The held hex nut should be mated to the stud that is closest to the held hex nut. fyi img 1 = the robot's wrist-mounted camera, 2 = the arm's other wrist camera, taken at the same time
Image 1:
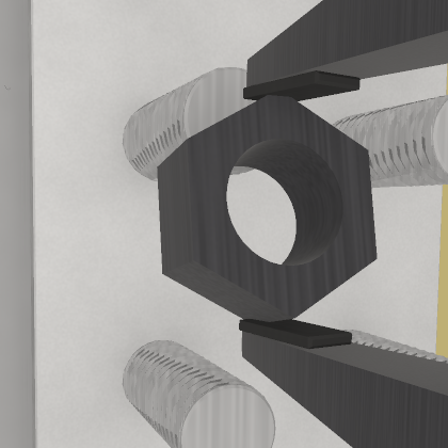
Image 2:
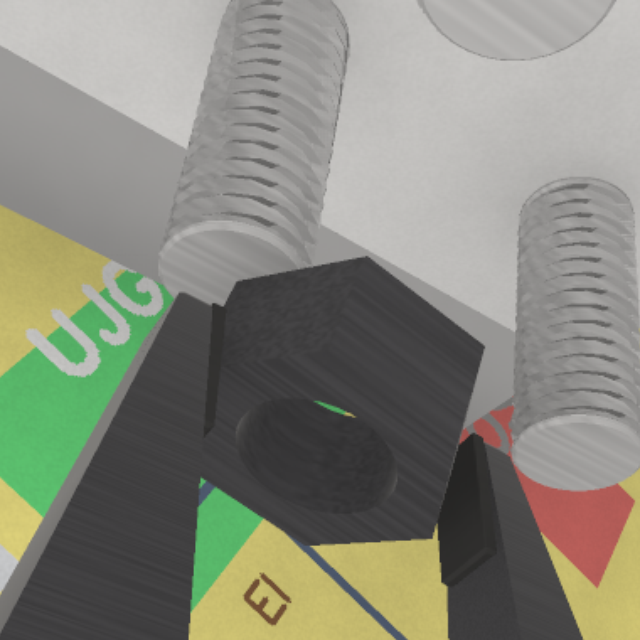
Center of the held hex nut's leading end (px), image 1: (245, 221)
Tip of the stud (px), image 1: (235, 120)
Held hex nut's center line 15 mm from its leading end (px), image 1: (281, 204)
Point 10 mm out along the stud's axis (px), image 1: (256, 113)
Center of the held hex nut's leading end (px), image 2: (352, 363)
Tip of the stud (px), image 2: (232, 281)
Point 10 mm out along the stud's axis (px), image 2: (219, 343)
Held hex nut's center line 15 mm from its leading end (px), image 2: (320, 446)
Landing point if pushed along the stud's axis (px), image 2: (355, 340)
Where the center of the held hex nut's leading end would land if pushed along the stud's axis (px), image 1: (237, 221)
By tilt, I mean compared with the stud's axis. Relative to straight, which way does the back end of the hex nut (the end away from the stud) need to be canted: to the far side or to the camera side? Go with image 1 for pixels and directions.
Camera side
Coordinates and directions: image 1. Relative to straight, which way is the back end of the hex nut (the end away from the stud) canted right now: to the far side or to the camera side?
Far side
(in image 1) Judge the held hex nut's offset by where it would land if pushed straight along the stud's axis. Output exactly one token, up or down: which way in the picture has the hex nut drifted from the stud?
down
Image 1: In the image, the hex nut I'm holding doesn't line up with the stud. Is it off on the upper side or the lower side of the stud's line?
lower
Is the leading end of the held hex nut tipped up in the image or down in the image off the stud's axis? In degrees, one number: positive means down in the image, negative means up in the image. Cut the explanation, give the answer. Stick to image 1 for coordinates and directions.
12
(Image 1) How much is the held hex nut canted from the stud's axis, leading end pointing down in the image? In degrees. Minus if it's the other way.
12
